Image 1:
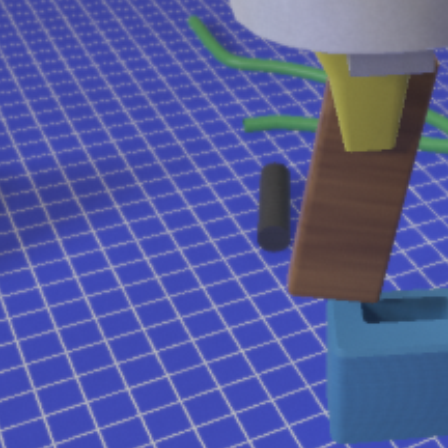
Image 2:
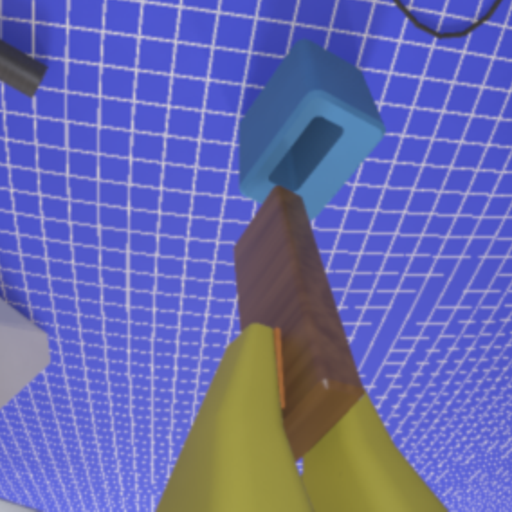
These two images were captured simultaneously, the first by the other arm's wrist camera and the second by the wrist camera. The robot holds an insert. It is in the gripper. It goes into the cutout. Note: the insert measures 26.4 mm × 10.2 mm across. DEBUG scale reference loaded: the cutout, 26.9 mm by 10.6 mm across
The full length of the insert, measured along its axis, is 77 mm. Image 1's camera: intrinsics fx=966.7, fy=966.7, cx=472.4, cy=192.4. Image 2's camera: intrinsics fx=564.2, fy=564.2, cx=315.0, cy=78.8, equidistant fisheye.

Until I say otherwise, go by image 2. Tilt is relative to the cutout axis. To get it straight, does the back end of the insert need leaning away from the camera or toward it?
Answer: Away from the camera

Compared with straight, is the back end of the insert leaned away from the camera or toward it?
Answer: Toward the camera

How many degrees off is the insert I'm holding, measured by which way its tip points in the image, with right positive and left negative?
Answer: -4°

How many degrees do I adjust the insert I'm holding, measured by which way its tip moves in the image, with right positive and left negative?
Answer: 4°

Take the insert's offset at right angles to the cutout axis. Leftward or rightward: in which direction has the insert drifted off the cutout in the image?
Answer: Leftward

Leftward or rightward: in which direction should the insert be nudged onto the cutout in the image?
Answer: Rightward

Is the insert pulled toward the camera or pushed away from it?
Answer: pushed

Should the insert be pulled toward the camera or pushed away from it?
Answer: pulled

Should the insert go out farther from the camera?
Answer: No
